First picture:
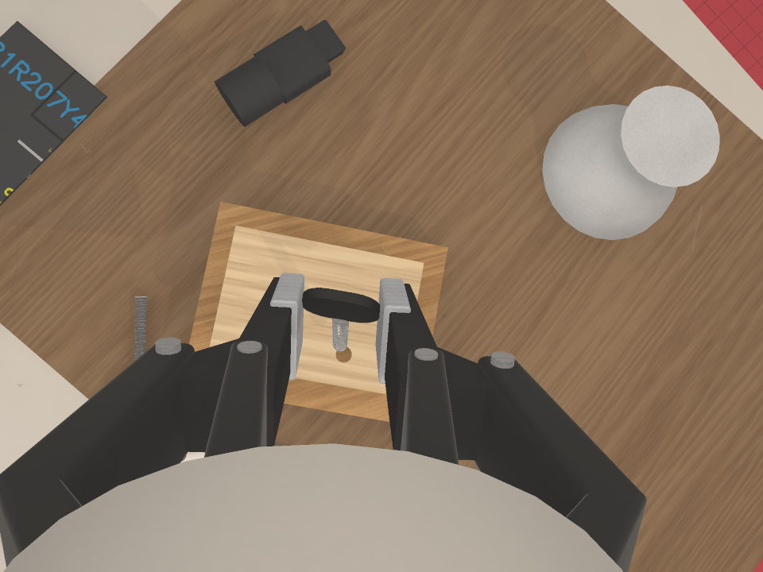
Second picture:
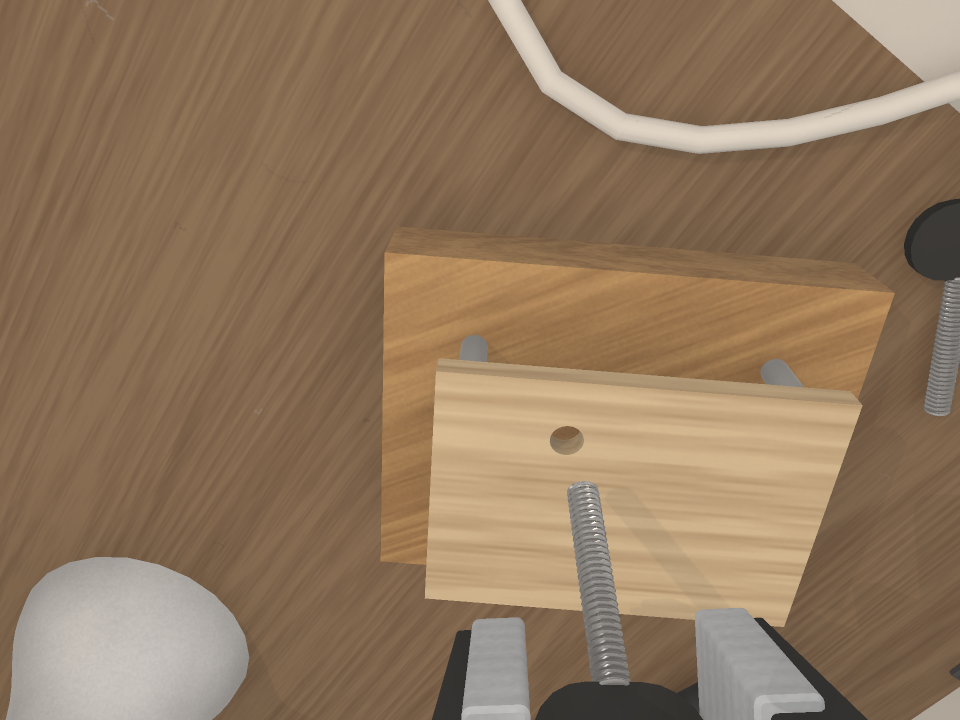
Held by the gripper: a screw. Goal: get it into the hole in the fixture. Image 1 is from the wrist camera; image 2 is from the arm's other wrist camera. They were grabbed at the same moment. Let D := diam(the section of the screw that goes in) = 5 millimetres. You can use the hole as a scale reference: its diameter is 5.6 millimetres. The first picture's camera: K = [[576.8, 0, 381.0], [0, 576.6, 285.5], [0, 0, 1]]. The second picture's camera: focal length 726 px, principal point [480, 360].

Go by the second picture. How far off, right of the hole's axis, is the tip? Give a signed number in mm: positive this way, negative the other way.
1

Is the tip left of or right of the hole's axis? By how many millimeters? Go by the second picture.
1 mm right

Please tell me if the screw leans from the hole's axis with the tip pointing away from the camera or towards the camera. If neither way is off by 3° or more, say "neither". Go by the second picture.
towards

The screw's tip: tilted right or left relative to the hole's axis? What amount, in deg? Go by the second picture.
0.2° left

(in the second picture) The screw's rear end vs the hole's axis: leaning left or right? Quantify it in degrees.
0.2° right

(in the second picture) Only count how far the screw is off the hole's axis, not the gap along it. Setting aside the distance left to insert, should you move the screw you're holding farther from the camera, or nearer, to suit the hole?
Nearer

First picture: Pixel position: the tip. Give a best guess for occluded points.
[340, 344]

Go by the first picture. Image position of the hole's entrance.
[343, 354]

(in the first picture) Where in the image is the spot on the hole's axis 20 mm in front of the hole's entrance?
[346, 356]

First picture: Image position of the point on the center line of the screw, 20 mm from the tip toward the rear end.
[340, 325]

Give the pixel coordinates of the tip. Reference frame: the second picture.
[582, 490]

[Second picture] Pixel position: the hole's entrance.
[566, 440]

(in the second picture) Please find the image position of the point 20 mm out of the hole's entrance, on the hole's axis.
[577, 519]

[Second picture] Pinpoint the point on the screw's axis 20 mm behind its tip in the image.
[600, 610]

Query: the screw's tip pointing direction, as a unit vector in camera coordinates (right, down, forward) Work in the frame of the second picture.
[-0.02, -0.68, 0.73]

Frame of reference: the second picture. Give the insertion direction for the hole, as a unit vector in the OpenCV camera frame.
[0.04, -0.45, 0.89]

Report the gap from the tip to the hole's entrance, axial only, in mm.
9

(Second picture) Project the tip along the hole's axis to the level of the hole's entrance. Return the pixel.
[577, 457]

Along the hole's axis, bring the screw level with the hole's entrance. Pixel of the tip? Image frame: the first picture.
[339, 344]

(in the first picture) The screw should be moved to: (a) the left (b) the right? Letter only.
b

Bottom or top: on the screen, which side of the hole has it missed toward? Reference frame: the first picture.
top

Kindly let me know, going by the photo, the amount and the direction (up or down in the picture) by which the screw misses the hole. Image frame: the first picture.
Up, 4 mm
